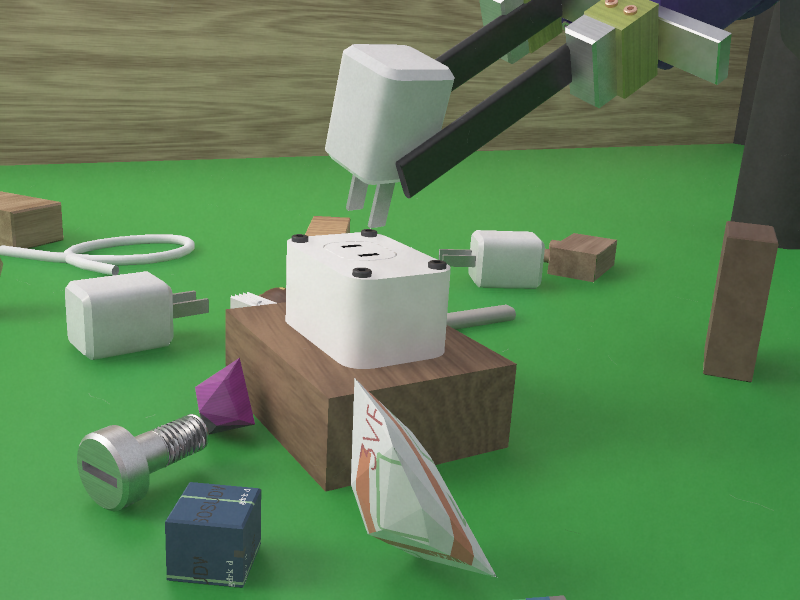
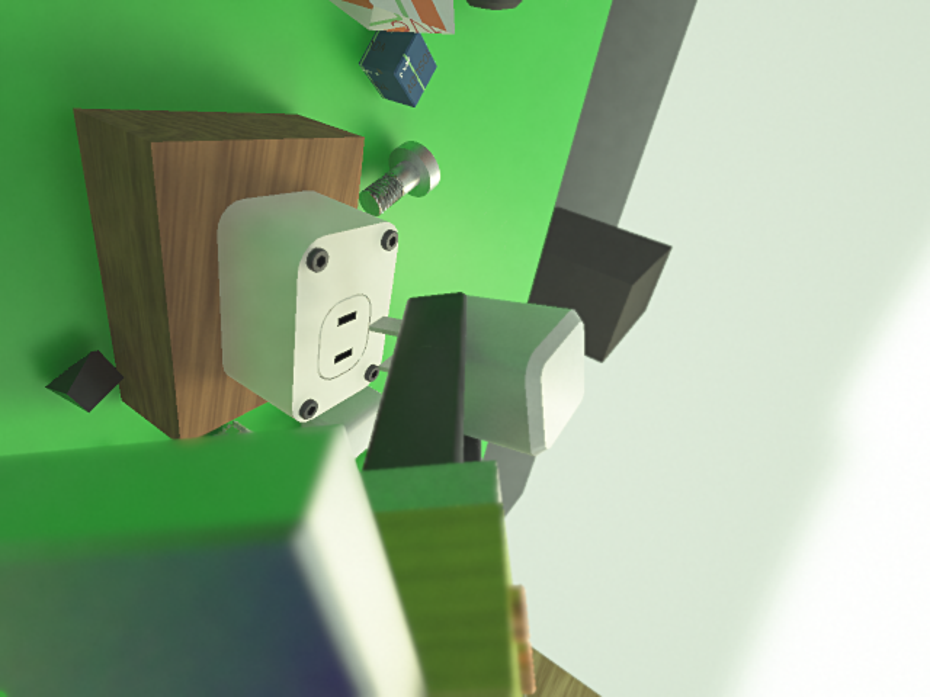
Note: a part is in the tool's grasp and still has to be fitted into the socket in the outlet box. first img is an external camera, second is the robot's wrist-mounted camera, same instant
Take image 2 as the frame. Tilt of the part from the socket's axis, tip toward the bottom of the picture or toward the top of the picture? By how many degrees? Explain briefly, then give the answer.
Tip at [380, 343]
50 mm back along its center line: [544, 379]
If it were straight, that would be at [537, 426]
The difference has a component of 42.6 px toward the top of the picture
At about 4.2 px/mm, that's 42.6 / 4.2 = 10.1 mm
Its tail end leans asin(10.1 / 50) = 12° that way, so its tip points toward the bottom of the picture
So: Down, 12°
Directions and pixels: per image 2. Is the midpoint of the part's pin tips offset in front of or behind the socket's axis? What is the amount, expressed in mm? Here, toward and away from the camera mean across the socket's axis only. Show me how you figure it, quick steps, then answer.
Image 2: tip at [380, 343], socket at [345, 337]
Image 1: tip at [365, 218], socket at [359, 250]
Let g be the gap along the axis, d the offset away from image 2's camera, and s the offset downward in image 2
s ≈ -3.3 mm
In image 2 it looks 9.1 mm out along the axis: 0.83 g + 0.56 d + 0.01 s = 9.1
In image 1 it looks 1.3 mm across the axis (right is positive): -0.99 d + 0.15 s = 1.3
Solving: g = 12.2 mm, d = -1.8 mm
So: In front, 1.8 mm
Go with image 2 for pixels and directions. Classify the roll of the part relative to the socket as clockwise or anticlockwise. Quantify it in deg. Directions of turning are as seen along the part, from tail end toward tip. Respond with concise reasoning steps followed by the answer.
Across its tip, its midline runs from [374, 320] to [385, 364]
Matched to the socket, that would run from [377, 319] to [382, 366]
So it's rolled about 10° anticlockwise
So: Anticlockwise, 10°
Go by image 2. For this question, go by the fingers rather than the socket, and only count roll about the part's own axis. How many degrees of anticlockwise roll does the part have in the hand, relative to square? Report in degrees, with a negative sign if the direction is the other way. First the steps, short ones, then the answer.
Across its tip, its midline runs from [374, 320] to [385, 364]
Square in the fingers, that would run from [374, 320] to [385, 364]
So it's rolled about 0°
So: 0
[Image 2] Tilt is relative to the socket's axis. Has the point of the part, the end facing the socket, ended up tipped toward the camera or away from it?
Away from it
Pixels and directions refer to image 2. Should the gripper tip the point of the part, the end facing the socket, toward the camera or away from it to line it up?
Toward the camera
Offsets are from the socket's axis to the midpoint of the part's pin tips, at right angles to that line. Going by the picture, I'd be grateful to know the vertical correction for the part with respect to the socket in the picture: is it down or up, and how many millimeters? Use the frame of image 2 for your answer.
Down, 3.3 mm
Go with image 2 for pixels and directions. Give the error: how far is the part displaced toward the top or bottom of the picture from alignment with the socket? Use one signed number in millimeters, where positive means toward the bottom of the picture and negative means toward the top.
-3.3 mm
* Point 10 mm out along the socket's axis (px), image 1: [361, 221]
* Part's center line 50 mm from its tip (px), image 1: [397, 73]
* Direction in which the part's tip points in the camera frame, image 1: [-0.21, 0.84, 0.50]
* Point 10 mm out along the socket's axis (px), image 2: [371, 351]
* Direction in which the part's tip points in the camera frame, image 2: [-0.84, -0.17, 0.51]
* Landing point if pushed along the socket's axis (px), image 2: [347, 326]
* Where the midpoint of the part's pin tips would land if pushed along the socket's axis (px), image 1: [363, 253]
